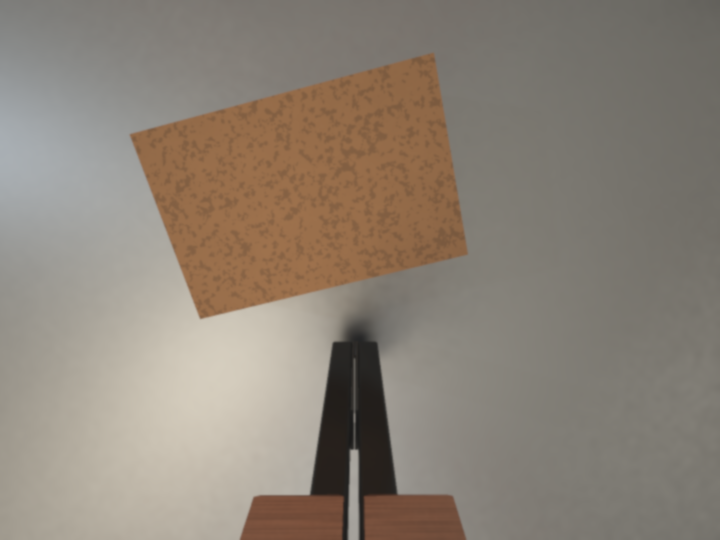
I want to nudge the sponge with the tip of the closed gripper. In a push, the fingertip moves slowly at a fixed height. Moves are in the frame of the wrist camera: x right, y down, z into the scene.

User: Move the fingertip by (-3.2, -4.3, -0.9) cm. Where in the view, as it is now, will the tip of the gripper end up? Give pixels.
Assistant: (273, 253)

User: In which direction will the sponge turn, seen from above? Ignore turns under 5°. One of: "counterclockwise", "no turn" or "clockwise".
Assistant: clockwise
